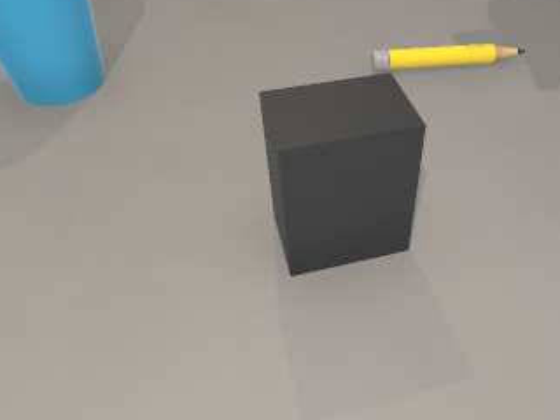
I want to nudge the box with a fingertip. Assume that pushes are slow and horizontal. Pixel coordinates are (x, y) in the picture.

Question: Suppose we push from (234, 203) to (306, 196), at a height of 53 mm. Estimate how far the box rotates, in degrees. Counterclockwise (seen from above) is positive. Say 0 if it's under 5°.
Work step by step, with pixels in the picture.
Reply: In the picture, it goes mostly right.
The center of mass is at (339, 177). Projected to the push's height, it's at (339, 156).
The push's line passes below the center of mass.
Pushing right, below the center of mass, turns it counterclockwise.
Answer: 24
